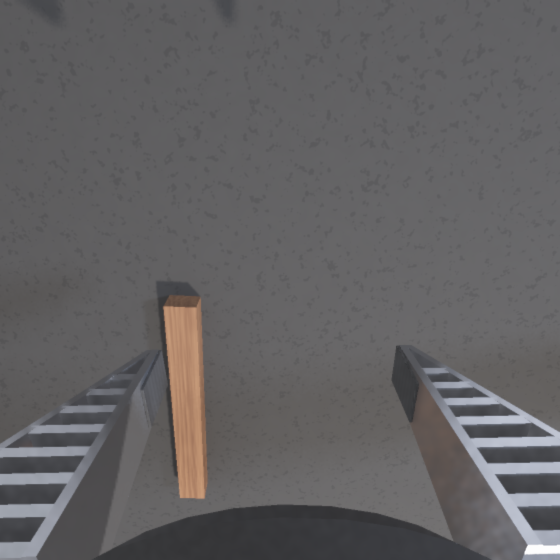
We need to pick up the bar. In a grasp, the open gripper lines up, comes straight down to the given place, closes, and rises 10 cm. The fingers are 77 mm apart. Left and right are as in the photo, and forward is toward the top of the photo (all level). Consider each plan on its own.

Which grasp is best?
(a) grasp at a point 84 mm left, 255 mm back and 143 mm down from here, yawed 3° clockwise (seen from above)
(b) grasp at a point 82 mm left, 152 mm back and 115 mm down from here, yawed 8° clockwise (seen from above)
(a)

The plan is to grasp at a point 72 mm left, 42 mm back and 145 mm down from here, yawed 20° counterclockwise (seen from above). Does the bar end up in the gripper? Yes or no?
No

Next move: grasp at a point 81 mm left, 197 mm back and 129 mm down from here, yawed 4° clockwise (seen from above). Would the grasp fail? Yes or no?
Yes

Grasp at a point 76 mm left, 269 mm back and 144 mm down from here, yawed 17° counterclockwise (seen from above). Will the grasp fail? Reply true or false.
true

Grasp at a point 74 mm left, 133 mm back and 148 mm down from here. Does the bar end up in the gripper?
Yes

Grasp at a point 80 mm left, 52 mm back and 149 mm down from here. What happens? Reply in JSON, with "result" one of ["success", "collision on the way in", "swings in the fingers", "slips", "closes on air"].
{"result": "success"}

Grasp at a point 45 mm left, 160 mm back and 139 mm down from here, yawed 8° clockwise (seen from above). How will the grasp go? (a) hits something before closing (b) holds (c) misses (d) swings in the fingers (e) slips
a

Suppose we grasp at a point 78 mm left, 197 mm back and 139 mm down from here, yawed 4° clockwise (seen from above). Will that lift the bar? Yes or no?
Yes

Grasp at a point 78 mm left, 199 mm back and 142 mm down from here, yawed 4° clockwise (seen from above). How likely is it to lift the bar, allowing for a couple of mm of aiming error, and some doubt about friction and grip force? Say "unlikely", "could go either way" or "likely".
likely

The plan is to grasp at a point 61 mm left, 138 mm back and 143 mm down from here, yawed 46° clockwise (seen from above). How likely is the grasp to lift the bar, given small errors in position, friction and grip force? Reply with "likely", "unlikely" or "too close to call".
unlikely
